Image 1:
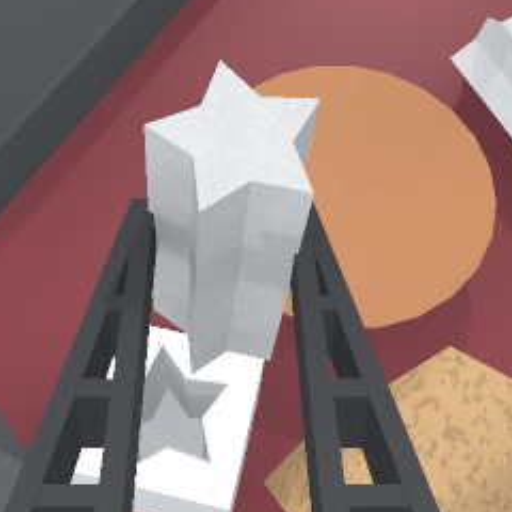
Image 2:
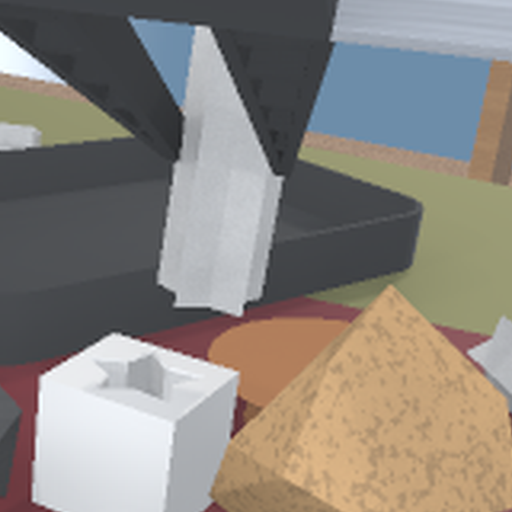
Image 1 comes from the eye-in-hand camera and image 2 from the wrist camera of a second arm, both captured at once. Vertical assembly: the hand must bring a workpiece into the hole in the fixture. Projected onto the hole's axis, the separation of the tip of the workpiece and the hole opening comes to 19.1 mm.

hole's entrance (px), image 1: (165, 408)
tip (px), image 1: (219, 317)
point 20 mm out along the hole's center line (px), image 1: (161, 381)
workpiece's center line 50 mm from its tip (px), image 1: (232, 204)
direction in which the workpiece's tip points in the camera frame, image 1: [-0.04, 0.48, 0.88]
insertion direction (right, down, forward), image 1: [-0.01, 0.46, 0.89]
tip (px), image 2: (208, 296)
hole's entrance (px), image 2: (141, 374)
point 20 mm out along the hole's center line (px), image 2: (149, 303)
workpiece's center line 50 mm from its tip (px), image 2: (240, 107)
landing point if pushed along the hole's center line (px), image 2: (200, 362)
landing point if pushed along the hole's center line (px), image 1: (218, 346)
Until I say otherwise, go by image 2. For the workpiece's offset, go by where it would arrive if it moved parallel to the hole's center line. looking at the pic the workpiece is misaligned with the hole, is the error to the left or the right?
to the right
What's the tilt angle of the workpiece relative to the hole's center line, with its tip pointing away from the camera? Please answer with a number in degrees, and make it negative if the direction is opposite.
-1
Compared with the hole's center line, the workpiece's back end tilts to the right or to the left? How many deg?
right, 2°
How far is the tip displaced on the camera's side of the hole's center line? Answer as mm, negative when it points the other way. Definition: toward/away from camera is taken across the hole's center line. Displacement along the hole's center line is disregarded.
-12.1
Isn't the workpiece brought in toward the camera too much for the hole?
No
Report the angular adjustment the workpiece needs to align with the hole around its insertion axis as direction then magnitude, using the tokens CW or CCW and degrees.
CW 7
